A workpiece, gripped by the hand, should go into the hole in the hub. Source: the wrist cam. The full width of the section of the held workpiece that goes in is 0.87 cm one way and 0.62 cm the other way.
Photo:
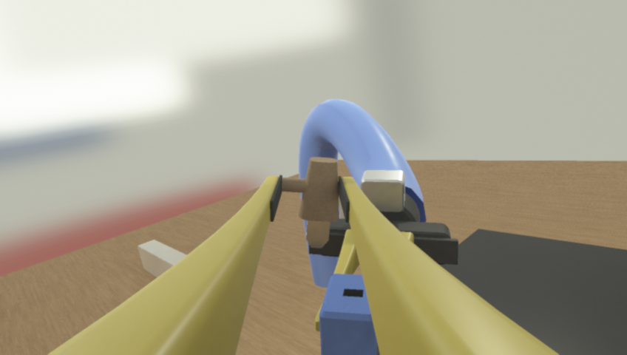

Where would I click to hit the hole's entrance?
[353, 292]
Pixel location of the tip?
[316, 246]
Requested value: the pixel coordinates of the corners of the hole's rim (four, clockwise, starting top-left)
[344, 288], [363, 289], [362, 297], [342, 296]
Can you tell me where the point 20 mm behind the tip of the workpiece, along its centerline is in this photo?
[320, 200]
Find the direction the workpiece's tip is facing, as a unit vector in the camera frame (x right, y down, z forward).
[-0.07, 0.94, 0.34]
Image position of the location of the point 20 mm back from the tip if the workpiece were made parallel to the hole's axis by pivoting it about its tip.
[314, 197]
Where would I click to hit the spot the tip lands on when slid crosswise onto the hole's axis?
[351, 231]
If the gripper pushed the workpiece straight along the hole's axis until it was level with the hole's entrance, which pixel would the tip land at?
[319, 311]
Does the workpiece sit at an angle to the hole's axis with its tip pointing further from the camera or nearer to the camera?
Further
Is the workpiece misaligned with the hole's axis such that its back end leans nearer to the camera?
Yes
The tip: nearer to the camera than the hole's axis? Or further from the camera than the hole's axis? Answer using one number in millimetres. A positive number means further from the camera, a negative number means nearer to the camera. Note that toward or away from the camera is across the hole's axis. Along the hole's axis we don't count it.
-14.4
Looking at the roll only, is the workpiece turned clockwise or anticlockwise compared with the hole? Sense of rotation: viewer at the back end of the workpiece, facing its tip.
Anticlockwise
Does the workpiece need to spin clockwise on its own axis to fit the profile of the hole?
Yes
